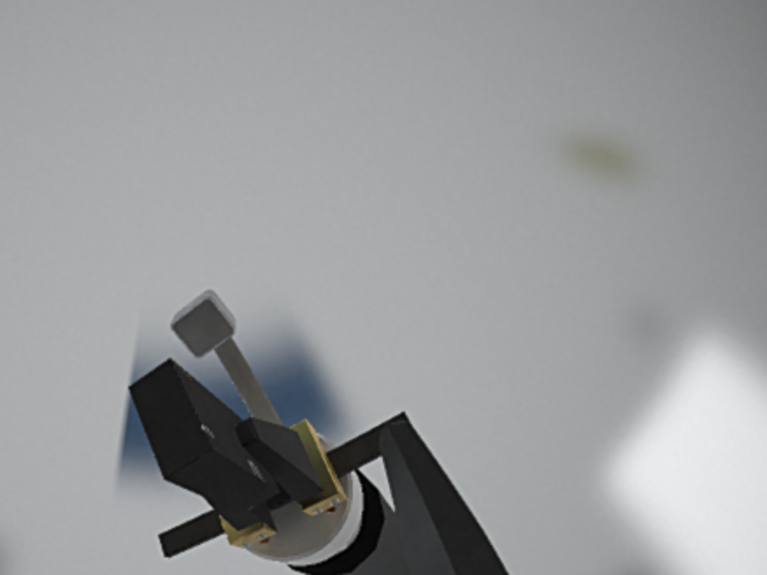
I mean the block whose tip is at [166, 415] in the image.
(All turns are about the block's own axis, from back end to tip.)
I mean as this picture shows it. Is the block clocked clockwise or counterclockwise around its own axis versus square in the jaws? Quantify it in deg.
4.9° counterclockwise

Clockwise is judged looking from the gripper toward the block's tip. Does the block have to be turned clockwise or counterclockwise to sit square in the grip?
Counterclockwise

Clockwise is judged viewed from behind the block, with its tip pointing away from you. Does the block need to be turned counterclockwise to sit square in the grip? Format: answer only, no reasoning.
Yes

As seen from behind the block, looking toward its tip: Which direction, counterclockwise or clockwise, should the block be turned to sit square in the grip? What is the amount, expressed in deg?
4.9° counterclockwise
